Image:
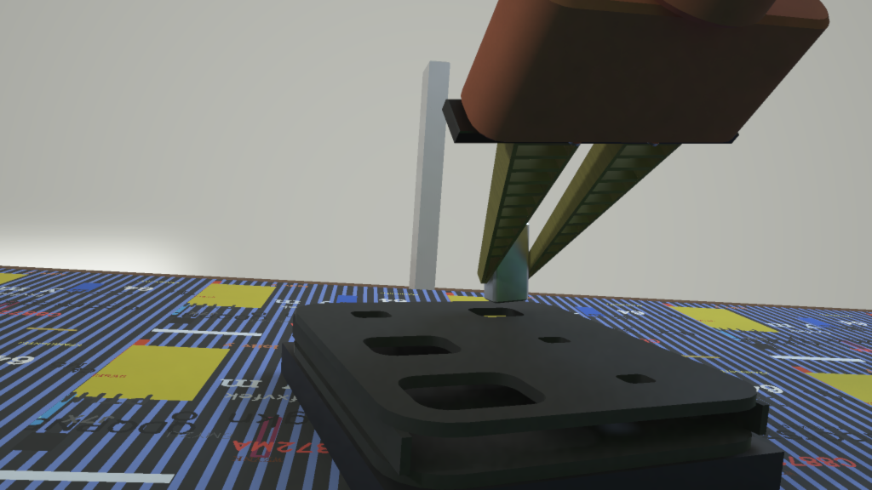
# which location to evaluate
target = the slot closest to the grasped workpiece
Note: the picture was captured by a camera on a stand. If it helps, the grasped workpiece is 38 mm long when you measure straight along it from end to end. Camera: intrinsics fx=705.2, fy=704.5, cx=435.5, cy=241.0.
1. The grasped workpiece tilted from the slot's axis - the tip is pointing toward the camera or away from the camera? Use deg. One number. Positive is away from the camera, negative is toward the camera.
+2
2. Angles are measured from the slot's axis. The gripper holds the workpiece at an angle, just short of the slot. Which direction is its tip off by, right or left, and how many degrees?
Right, 4 degrees
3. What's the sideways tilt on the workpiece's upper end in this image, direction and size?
Left, 4°
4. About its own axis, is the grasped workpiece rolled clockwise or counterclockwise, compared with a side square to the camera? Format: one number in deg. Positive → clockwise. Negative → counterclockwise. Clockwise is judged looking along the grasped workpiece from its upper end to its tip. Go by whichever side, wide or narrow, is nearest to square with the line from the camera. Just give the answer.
-28
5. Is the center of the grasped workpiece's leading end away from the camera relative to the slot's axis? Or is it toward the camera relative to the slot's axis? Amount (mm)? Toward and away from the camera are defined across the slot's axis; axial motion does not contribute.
Can't tell exactly from this view: somewhere between 6.0 mm toward and 5.0 mm away. I'd look again from closer, or from another side.
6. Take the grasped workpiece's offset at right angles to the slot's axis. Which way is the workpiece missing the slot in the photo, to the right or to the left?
It's missing it to the right.
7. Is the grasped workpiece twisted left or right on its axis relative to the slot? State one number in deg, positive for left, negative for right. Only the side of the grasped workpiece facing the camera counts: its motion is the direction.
0
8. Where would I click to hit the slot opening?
x=496, y=312
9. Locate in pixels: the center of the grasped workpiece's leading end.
x=505, y=299
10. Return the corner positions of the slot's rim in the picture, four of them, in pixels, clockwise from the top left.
x=464, y=308, x=509, y=307, x=528, y=315, x=481, y=316
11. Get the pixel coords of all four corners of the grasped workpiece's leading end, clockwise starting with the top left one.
x=484, y=298, x=516, y=295, x=527, y=300, x=495, y=303
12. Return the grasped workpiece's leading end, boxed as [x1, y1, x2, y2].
[484, 295, 527, 303]
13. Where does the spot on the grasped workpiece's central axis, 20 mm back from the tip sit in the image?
x=506, y=258
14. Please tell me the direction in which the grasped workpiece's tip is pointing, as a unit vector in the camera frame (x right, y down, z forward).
[0.00, 0.99, 0.13]
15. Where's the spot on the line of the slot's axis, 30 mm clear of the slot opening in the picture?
x=500, y=250
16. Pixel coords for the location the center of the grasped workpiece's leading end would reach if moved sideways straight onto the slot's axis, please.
x=497, y=298
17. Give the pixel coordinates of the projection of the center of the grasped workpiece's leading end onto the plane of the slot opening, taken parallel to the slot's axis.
x=504, y=313
